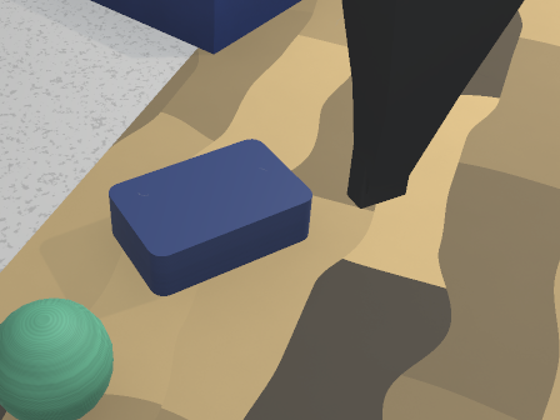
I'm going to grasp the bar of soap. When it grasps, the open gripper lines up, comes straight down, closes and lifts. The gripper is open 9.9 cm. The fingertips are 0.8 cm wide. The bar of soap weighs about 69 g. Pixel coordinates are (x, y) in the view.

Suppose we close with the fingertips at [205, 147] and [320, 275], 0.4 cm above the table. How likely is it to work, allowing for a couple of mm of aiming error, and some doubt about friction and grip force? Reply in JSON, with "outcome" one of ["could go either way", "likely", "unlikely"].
{"outcome": "likely"}
